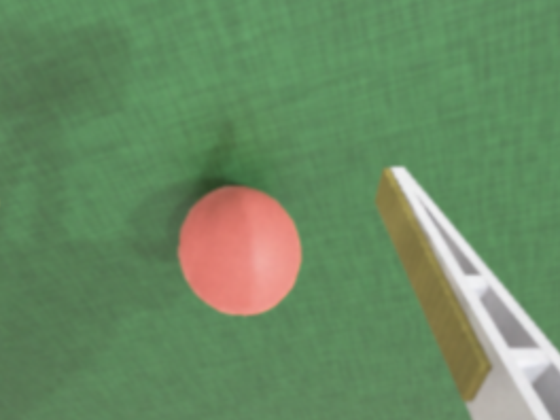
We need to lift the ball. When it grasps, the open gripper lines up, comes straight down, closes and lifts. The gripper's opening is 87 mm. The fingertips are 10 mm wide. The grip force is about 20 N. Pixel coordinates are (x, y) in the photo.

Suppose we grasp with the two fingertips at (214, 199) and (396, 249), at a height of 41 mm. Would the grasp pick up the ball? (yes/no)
no
